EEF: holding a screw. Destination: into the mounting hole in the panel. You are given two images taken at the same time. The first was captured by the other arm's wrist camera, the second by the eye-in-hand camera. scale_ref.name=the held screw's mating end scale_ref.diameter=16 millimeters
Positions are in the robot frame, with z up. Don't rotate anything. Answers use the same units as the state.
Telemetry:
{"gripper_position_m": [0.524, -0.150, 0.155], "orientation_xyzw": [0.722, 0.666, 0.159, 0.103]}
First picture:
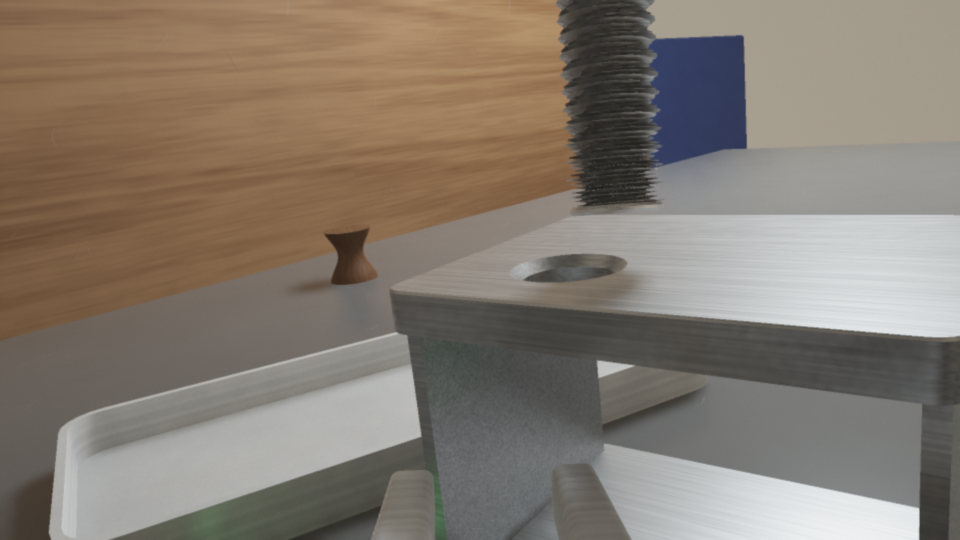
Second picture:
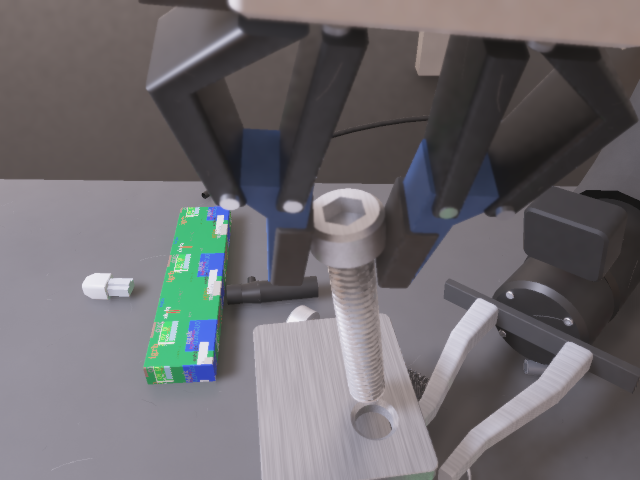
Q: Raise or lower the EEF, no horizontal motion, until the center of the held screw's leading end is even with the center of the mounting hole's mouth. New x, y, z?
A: [0.524, -0.150, 0.146]
